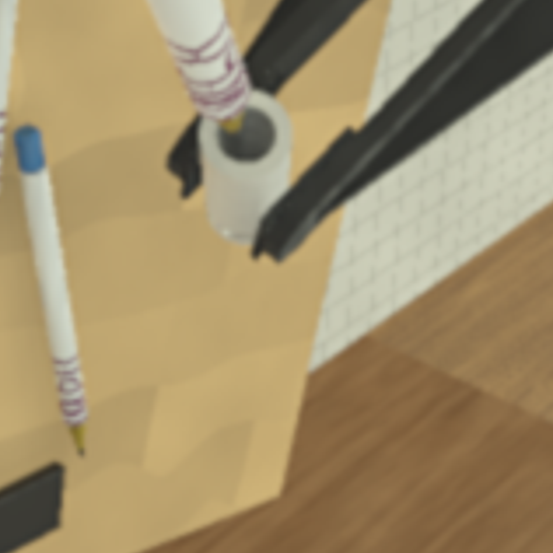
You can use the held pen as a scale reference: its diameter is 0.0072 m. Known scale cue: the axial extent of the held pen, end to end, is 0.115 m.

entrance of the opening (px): [246, 134]
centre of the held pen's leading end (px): [236, 133]
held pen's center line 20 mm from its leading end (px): [215, 79]
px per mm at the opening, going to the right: 7.9
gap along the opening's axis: 0.8 mm
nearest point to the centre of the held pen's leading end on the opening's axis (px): [246, 132]
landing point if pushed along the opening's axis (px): [236, 134]
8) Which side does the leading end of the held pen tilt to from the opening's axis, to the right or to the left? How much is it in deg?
7° right
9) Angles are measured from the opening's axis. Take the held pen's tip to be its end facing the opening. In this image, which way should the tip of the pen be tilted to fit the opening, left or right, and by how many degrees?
Left, 7 degrees
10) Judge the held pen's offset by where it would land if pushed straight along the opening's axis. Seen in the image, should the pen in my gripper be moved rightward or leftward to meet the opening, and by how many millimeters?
Rightward, 1.2 mm
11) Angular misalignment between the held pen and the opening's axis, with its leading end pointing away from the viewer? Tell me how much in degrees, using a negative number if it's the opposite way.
-3
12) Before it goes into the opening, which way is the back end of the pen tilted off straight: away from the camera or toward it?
The back end is tilted 3° away from the camera.
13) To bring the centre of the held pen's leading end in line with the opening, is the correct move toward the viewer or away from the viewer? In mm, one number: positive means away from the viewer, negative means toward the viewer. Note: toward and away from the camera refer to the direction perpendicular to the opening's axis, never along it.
0.1
